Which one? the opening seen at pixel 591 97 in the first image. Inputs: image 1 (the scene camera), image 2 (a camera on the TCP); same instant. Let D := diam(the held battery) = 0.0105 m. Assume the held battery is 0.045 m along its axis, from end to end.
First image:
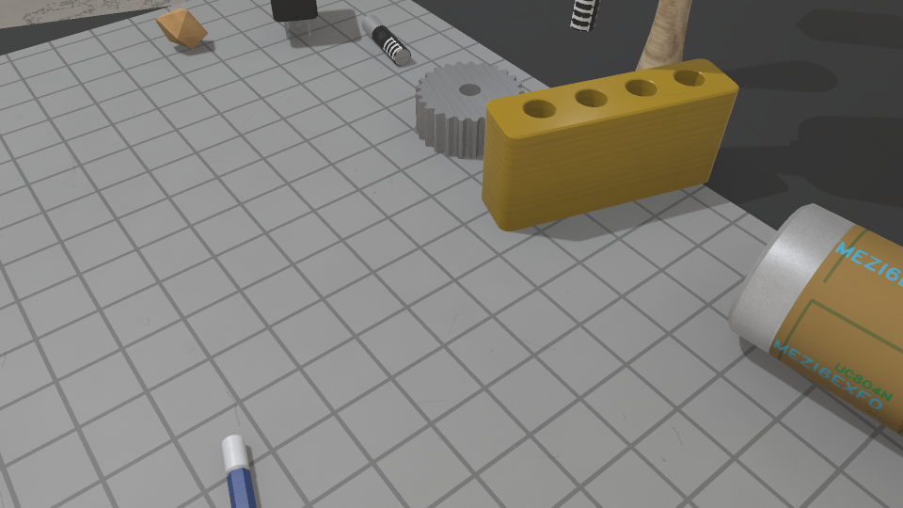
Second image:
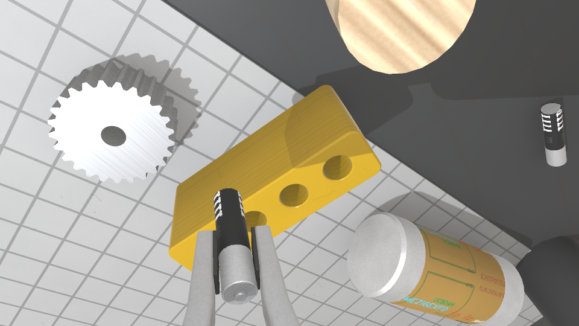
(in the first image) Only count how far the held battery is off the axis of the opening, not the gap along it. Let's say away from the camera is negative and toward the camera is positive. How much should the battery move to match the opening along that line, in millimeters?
+28.4 mm

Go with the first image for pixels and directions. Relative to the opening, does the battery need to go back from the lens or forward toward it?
Forward toward the lens, 28.4 mm.

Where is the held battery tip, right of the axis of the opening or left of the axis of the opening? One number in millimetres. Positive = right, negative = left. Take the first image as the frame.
-8.6

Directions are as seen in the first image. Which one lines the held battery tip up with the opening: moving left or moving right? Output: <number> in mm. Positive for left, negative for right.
-8.6

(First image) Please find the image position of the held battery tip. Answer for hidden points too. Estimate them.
(581, 26)

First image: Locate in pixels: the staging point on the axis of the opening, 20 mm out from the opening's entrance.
(599, 52)

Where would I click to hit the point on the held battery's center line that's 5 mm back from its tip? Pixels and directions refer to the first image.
(584, 14)

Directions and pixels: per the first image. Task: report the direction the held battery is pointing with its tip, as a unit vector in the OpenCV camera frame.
[-0.06, 0.69, 0.72]

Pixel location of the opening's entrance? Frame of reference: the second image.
(253, 222)

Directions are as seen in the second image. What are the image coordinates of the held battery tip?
(227, 198)

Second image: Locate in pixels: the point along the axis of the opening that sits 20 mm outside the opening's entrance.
(257, 255)

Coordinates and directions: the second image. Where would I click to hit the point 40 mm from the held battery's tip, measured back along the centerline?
(238, 283)

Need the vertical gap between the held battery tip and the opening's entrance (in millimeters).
15.4 mm

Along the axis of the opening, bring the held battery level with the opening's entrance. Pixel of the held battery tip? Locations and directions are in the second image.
(226, 174)

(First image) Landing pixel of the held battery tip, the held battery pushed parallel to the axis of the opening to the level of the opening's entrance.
(576, 59)

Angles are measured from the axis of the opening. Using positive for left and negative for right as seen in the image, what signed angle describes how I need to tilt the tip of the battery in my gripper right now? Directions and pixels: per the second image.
-3.0°

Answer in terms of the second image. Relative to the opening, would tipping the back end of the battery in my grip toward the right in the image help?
No
